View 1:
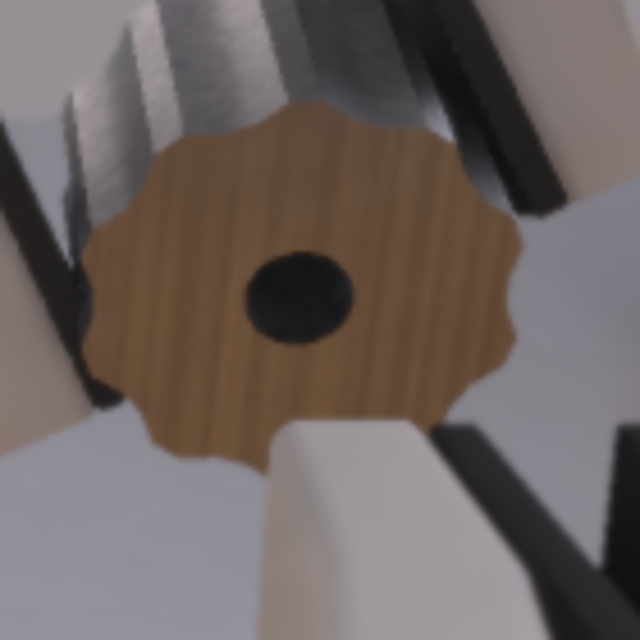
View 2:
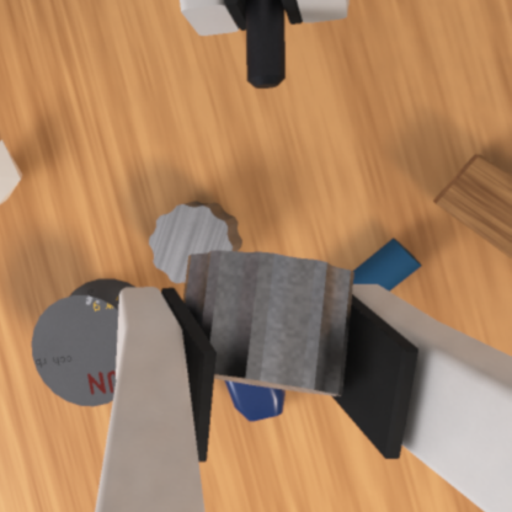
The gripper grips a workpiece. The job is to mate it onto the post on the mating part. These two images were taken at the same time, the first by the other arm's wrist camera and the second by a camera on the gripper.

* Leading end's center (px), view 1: (299,298)
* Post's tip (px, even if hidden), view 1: (448,494)
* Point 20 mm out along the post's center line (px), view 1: (348,363)
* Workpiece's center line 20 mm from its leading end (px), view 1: (261,152)
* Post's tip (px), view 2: (266,86)
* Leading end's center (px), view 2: (268,267)
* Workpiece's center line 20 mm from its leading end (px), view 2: (255,381)
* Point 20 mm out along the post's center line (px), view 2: (267,200)
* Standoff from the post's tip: 32 mm
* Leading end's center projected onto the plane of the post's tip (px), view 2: (266,86)
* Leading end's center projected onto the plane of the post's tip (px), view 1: (448,493)

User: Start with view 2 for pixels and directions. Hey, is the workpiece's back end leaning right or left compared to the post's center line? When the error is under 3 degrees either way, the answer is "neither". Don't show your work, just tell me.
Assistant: Left

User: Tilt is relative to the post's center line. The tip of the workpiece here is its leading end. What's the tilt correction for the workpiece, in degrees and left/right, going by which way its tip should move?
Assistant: 7° left

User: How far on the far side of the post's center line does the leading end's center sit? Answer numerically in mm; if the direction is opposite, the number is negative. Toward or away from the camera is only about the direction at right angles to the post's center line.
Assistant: 0

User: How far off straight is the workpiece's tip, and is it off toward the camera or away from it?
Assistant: 11°, away from the camera
